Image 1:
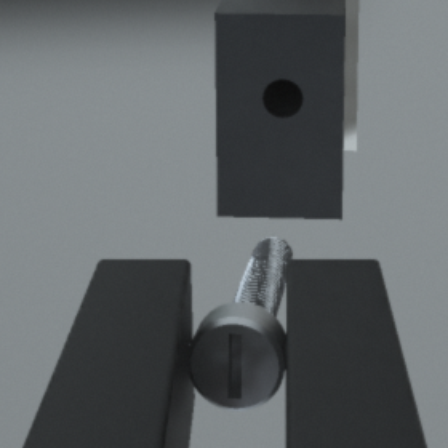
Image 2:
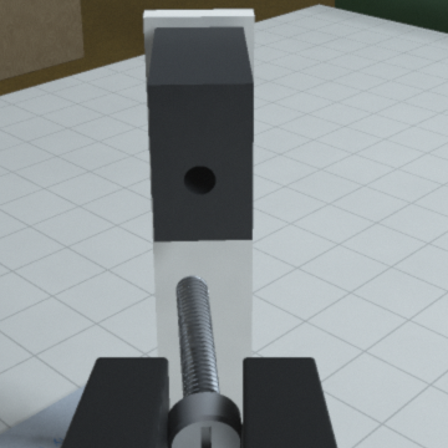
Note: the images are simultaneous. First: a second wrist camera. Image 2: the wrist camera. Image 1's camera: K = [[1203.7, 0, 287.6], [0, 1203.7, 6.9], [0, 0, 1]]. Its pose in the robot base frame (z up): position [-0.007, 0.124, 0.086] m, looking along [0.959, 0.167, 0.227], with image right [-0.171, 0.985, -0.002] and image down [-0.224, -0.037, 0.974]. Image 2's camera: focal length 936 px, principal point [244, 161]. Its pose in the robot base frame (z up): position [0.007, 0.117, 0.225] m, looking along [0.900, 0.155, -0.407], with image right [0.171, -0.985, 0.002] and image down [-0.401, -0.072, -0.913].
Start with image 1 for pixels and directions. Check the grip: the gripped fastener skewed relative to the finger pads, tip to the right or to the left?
right

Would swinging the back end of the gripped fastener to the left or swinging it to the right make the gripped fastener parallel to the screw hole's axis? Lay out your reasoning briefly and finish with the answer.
Tip at [273, 254]
30 mm back along its center line: [237, 357]
If it were straight, that would be at [254, 386]
The difference has a component of 20.7 px to the left
At about 10.27 px/mm, that's 20.7 / 10.27 = 2.0 mm
Its back end leans asin(2.0 / 30) = 4° that way, so its tip points to the right
Answer: right

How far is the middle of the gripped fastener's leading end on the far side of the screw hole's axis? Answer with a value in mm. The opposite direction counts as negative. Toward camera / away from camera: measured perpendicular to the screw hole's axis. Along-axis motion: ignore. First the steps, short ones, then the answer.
Image 1: tip at [273, 254], screw hole at [282, 98]
Image 2: tip at [191, 287], screw hole at [199, 180]
Let g be the gap along the axis, d the offset away from image 1's camera, and s the offset to the right in image 1
s ≈ 2.3 mm
In image 1 it looks 18.9 mm out along the axis: 0.31 g + 0.95 d - 0.02 s = 18.9
In image 2 it looks 16.3 mm out along the axis: 0.43 g - 0.89 d - 0.14 s = 16.3
Solving: g = 47.7 mm, d = 4.4 mm
Answer: 4.4

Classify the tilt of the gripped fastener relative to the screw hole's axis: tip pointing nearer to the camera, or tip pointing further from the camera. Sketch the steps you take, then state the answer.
Tip at [273, 254]
30 mm back along its center line: [237, 357]
If it were straight, that would be at [254, 386]
The difference has a component of 24.5 px nearer to the camera
At about 9.26 px/mm, that's 24.5 / 9.26 = 2.6 mm
Its back end leans asin(2.6 / 30) = 5° that way, so its tip points further from the camera
Answer: further

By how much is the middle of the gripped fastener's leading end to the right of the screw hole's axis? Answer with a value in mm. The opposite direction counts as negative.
2.3

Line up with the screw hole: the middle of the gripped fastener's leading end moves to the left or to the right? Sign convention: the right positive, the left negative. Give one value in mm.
-2.3

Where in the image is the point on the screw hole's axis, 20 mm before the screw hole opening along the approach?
[275, 140]

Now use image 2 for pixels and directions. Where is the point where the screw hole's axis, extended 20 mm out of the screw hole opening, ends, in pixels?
[200, 227]

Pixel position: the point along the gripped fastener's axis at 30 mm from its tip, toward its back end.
[205, 433]

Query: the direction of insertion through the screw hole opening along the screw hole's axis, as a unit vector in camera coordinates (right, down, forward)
[-0.05, -0.41, 0.91]

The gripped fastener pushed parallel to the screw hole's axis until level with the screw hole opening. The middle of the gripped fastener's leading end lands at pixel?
[191, 159]

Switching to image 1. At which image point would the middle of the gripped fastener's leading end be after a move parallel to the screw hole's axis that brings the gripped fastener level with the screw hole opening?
[292, 126]
